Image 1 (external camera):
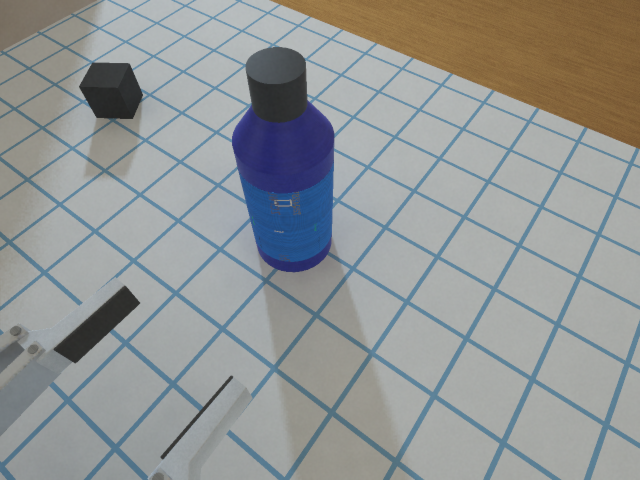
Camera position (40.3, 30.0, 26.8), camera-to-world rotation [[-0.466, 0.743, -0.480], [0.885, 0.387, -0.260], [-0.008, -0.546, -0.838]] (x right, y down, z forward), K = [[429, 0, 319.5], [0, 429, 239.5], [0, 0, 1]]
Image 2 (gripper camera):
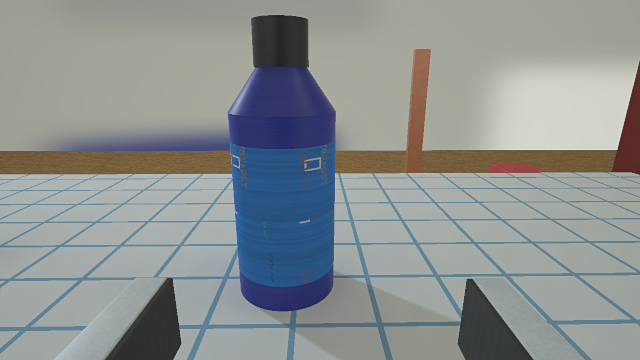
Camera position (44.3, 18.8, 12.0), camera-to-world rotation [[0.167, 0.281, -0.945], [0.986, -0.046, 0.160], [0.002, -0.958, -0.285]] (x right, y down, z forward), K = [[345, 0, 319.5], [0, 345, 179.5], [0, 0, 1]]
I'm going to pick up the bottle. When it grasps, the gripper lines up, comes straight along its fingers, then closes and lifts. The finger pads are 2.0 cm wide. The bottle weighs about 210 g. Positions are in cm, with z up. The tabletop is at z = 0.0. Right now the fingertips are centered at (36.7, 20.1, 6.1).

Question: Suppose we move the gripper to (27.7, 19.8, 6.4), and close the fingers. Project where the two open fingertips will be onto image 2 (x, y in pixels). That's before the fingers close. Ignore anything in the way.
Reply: (211, 192) and (357, 192)

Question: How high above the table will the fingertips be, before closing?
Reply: 6.4 cm

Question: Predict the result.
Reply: It slips out as the fingers close.
